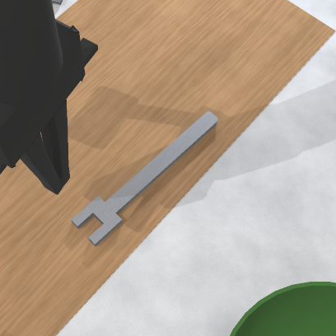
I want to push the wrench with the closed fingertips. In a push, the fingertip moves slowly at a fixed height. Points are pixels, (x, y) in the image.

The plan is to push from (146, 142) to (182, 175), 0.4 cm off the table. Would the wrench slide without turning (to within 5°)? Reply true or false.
false
